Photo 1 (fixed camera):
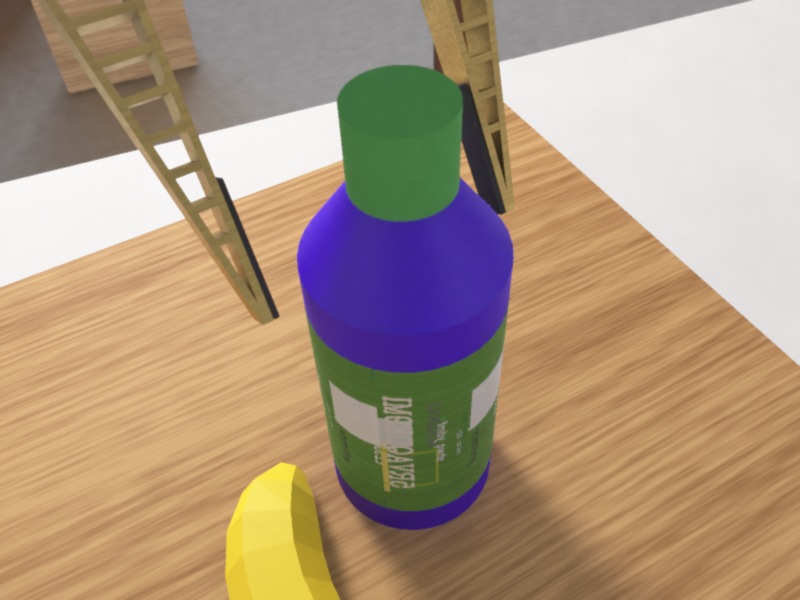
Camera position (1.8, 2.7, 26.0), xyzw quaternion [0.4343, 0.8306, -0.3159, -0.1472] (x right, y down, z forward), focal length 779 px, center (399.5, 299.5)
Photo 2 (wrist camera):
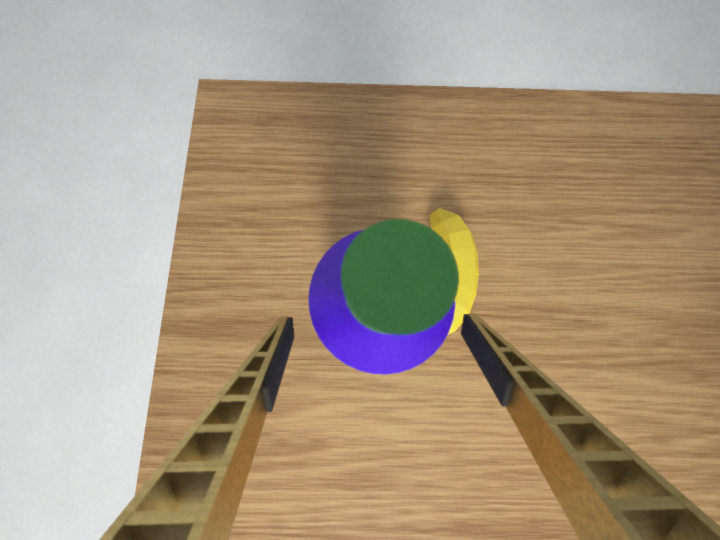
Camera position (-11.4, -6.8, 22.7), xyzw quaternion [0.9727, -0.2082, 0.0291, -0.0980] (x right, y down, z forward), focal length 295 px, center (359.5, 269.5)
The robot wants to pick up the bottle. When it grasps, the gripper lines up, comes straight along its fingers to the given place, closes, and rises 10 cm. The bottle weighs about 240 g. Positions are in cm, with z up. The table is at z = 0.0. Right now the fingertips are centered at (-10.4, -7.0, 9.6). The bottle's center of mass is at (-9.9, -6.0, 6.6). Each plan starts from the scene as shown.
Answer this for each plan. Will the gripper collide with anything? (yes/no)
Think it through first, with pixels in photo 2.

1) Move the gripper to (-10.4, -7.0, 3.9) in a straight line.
Path of the gripper's tip: (378, 325) to (371, 326)
Height above the table: 9.6 cm to 3.9 cm
Nothing is in the way.
Answer: no

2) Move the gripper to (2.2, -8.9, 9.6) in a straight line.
Path of the gripper's tip: (378, 325) to (642, 250)
Height above the table: 9.6 cm to 9.6 cm
After 1.0 cm, a finger hits the bottle at (314, 311).
Answer: yes

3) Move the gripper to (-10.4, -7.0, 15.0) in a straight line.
Path of the gripper's tip: (378, 325) to (393, 320)
Height above the table: 9.6 cm to 15.0 cm
Nothing is in the way.
Answer: no

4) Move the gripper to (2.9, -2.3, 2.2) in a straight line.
Path of the gripper's tip: (378, 325) to (505, 195)
Height above the table: 9.6 cm to 2.2 cm
After 1.3 cm, a finger hits the bottle at (314, 303).
Answer: yes

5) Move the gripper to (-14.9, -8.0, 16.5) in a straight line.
Path of the gripper's tip: (378, 325) to (211, 470)
Height above the table: 9.6 cm to 16.5 cm
Nothing is in the way.
Answer: no
